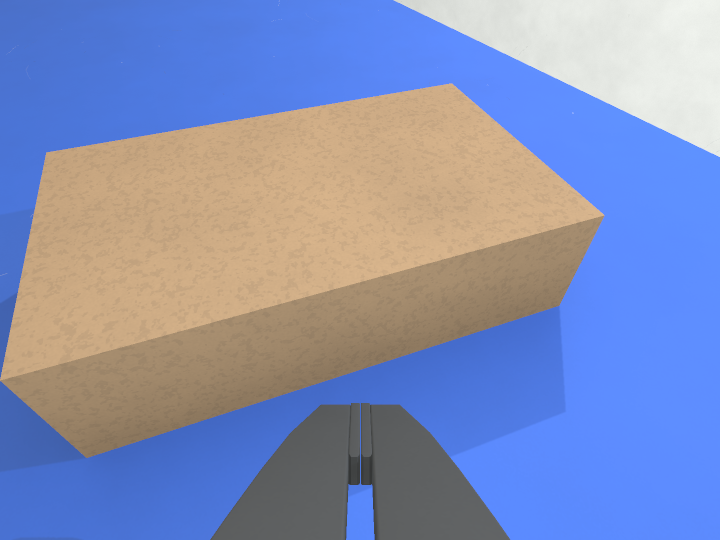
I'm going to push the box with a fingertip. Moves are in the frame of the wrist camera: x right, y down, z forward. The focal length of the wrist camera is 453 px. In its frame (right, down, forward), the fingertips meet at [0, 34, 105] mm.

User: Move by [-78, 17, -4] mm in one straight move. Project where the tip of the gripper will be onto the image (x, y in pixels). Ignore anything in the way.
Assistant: [8, 495]

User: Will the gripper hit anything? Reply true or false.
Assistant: false

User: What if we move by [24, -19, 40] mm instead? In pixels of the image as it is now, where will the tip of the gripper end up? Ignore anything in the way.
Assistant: [436, 314]

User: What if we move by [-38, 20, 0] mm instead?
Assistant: [195, 501]
